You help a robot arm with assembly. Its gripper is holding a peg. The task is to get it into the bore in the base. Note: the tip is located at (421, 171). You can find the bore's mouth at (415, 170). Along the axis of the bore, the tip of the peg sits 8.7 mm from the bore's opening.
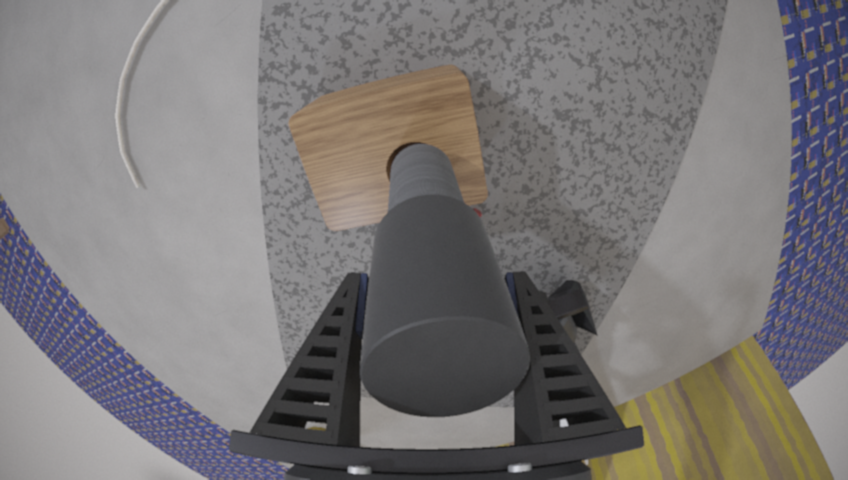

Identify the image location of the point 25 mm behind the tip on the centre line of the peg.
(424, 193)

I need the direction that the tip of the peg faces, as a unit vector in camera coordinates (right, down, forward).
[-0.05, -0.54, 0.84]

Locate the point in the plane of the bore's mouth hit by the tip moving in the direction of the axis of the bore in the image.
(421, 165)

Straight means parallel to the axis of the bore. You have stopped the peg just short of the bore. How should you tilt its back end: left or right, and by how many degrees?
Left, 3°

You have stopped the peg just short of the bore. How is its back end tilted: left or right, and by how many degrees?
Right, 3°

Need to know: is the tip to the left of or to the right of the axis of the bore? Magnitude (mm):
3.0 mm right

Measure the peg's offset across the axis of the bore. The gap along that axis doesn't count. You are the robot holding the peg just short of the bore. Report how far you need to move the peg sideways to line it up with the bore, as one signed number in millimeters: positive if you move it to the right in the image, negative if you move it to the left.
-3.0 mm

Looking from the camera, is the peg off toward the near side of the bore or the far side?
Near side
